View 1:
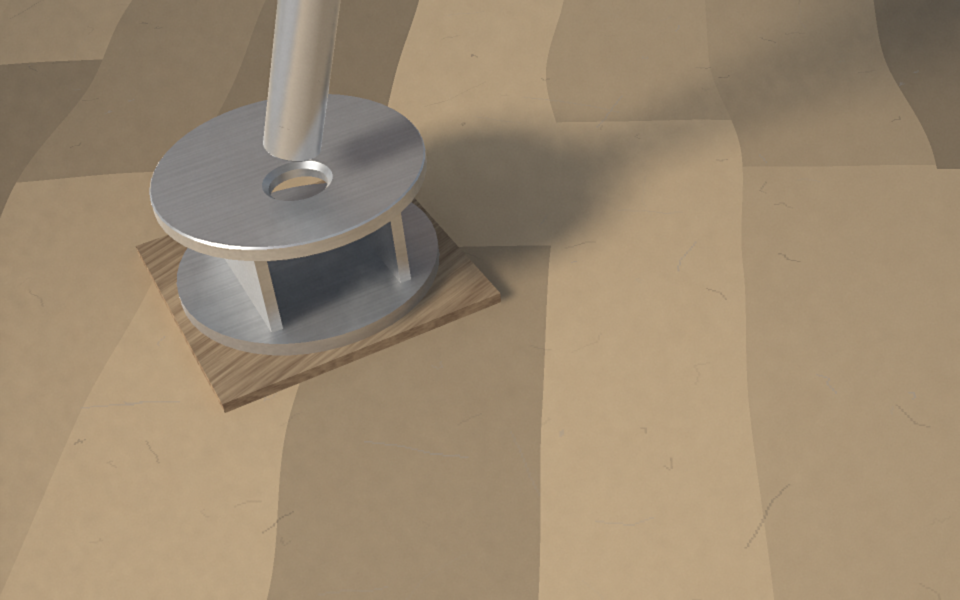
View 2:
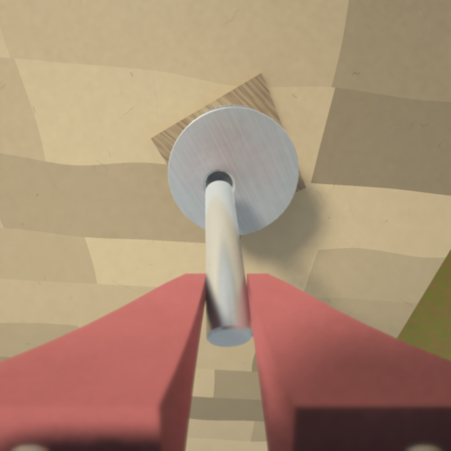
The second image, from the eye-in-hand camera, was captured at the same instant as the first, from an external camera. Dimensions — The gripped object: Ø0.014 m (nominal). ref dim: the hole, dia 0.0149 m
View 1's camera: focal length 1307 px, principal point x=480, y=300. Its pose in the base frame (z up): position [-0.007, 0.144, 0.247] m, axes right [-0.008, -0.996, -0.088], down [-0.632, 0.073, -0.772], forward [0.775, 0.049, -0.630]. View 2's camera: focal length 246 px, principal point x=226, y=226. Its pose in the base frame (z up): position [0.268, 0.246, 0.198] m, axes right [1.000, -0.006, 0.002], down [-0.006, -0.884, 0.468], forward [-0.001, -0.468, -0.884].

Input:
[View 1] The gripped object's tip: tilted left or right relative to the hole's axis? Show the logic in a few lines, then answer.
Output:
Tip at x=291, y=148
30 mm back along its center line: x=305, y=35
If it were straight, that would be at x=268, y=37
The difference has a component of 36.3 px right
At about 4.37 px/mm, that's 36.3 / 4.37 = 8.3 mm
Its tail end leans asin(8.3 / 30) = 16° that way, so its tip points left
So: Left
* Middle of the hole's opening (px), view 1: x=297, y=180
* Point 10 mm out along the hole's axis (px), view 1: x=290, y=146
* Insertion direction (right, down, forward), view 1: [0.09, 0.77, 0.63]
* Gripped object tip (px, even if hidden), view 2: x=219, y=191
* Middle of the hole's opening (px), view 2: x=219, y=185
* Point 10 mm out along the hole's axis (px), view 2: x=218, y=191
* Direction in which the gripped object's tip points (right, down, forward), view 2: [-0.07, -0.69, 0.72]
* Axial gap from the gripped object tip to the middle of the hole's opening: 9.2 mm
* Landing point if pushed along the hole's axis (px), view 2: x=219, y=185
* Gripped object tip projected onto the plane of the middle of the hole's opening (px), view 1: x=298, y=179

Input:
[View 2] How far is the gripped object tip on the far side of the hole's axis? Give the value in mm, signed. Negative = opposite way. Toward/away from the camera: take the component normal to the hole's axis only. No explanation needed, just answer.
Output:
0.2
